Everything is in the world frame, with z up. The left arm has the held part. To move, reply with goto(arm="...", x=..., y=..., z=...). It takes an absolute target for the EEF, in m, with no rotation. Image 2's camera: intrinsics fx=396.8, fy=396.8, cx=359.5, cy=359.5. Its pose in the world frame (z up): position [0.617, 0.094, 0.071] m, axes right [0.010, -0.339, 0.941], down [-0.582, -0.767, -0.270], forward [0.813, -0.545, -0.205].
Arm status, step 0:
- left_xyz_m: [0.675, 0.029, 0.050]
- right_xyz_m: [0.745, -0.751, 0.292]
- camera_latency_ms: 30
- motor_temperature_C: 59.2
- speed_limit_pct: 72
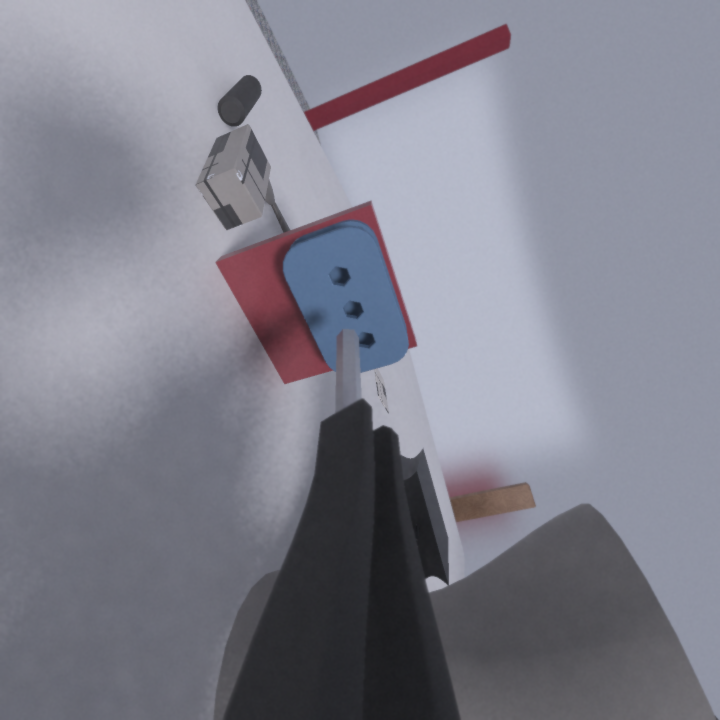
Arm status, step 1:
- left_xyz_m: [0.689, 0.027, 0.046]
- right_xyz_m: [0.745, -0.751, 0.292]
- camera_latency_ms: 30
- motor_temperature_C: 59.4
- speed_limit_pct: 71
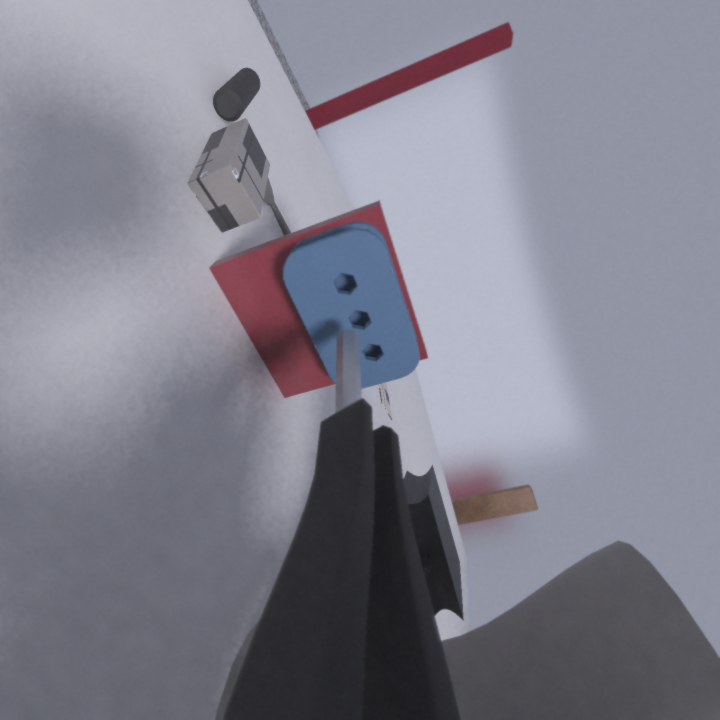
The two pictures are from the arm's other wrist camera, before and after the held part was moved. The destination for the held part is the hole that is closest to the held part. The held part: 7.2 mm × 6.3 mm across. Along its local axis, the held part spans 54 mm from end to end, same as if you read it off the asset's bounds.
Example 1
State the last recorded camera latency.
30 ms
